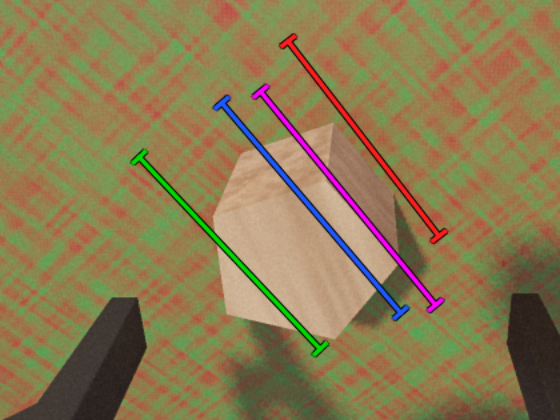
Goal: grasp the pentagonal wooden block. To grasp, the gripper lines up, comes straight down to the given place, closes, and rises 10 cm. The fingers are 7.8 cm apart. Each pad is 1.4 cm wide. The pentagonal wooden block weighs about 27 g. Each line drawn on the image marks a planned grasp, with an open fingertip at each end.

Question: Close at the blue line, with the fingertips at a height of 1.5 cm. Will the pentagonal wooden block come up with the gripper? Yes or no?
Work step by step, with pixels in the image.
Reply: Open fingertips: [221, 102] and [400, 312]
Way in: clear.
The fingers overlap it by 1.9 cm from their tips.
Width at the pads: 4.1 cm
Once gripped, the pads press on it about 20° from head-on.
Weight: about 27 g
Center of mass: [306, 226], 0.4 cm horizontally from the middle of where it's gripped
The pads can hold that.
Answer: Yes
